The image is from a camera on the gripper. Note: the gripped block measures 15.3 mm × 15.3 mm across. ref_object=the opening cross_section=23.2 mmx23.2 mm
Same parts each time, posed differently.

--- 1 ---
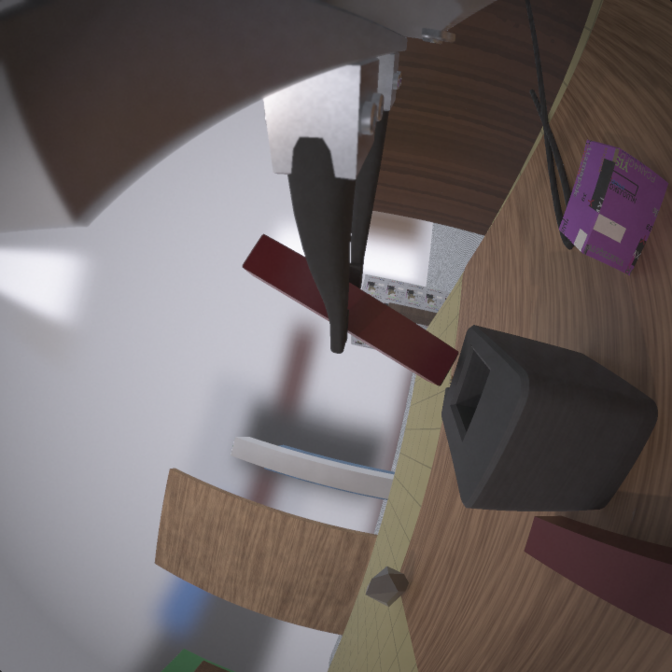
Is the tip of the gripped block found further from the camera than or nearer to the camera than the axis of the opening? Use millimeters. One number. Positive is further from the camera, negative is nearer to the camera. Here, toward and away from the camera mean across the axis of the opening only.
+17
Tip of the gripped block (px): (443, 368)
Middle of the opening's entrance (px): (467, 389)

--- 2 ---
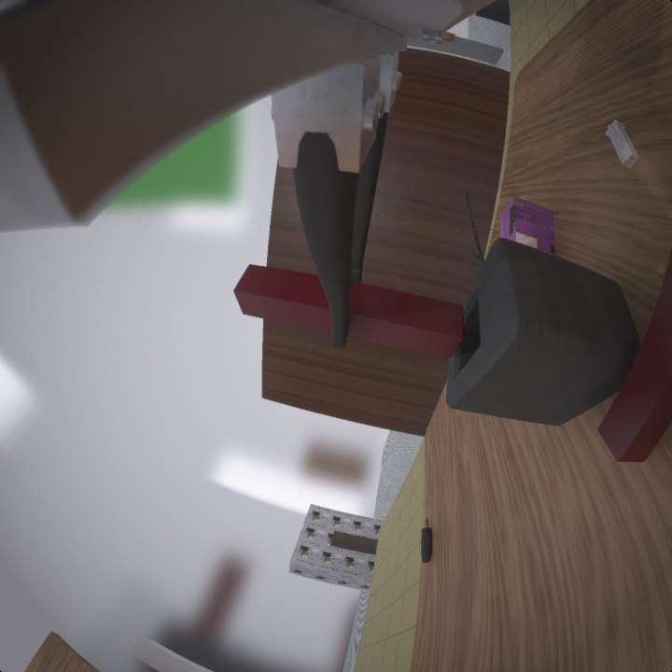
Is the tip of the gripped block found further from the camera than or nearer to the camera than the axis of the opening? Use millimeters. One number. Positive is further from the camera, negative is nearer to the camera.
0
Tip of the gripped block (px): (457, 332)
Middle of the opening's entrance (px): (466, 334)

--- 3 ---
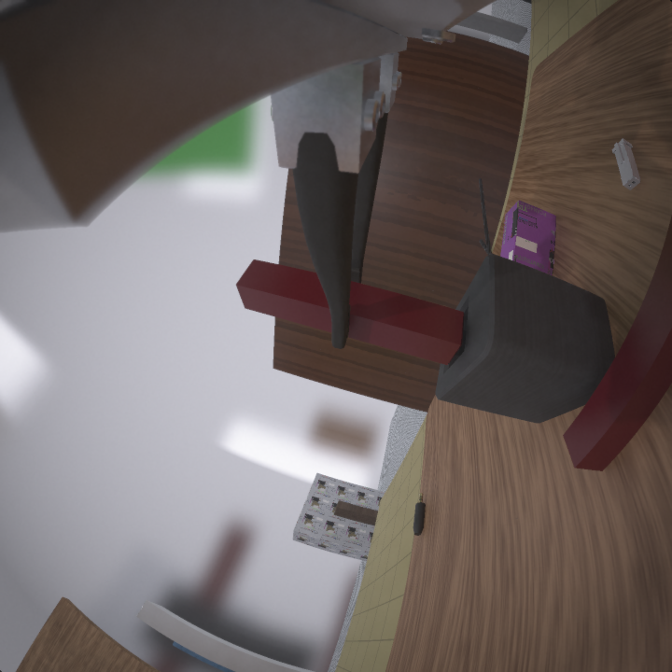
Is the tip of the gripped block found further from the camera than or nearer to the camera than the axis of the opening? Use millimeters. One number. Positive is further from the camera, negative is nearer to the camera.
-15
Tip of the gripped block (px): (457, 339)
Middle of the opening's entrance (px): (456, 336)

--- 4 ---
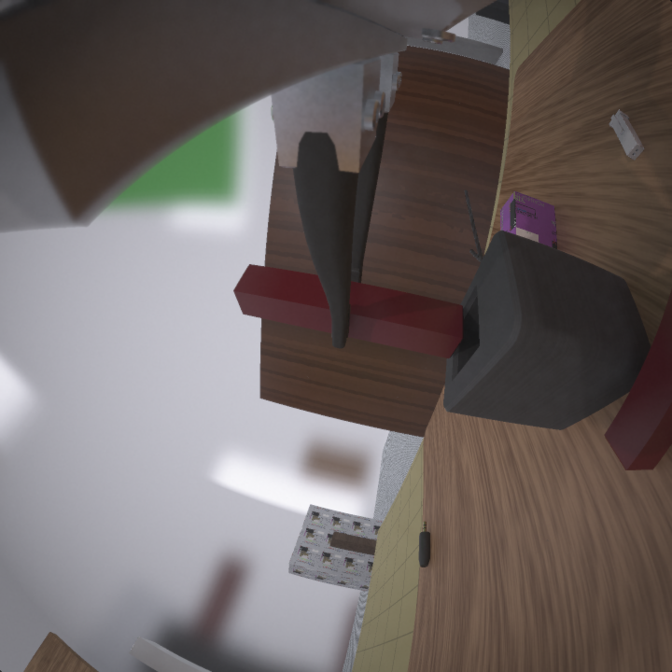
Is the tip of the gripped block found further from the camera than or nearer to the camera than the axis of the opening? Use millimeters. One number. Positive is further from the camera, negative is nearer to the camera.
+6
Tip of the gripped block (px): (457, 332)
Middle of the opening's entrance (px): (464, 334)

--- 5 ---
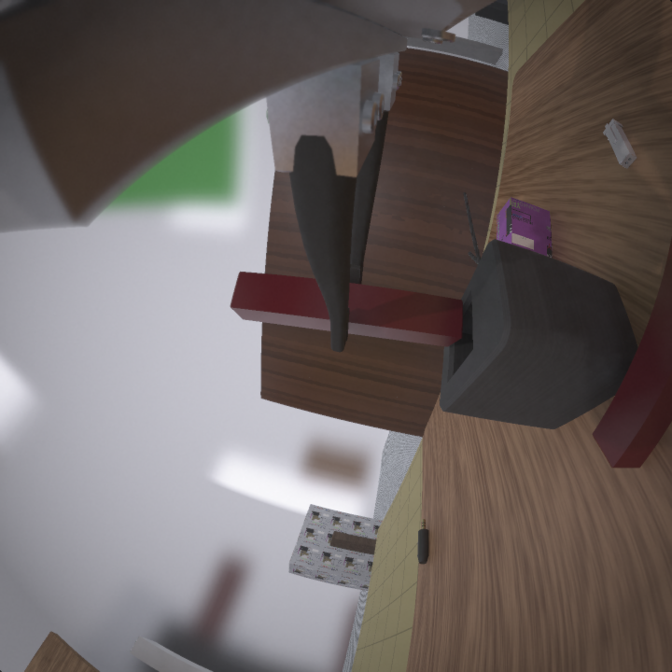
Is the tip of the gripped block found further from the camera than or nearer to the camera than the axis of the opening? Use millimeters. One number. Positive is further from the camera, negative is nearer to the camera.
+5
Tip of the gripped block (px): (456, 324)
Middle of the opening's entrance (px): (459, 337)

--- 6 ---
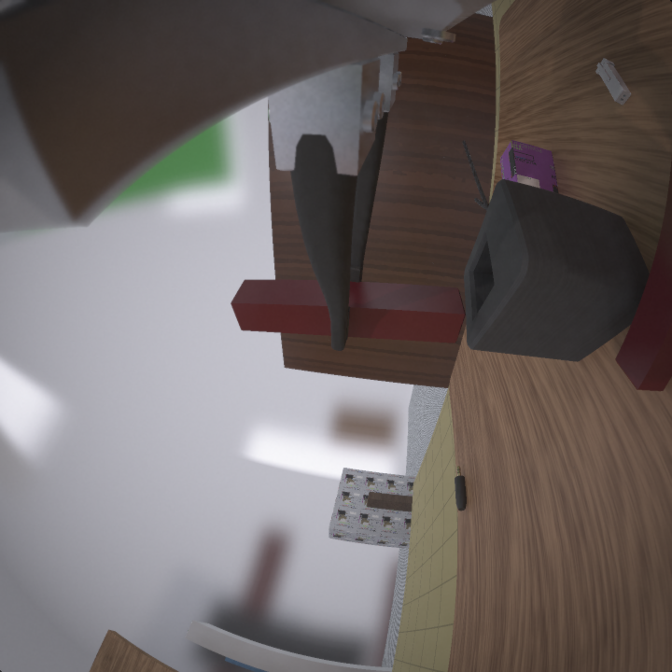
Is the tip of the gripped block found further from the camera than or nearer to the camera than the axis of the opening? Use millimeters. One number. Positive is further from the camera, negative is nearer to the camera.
-3
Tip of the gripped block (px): (458, 315)
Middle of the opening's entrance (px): (479, 276)
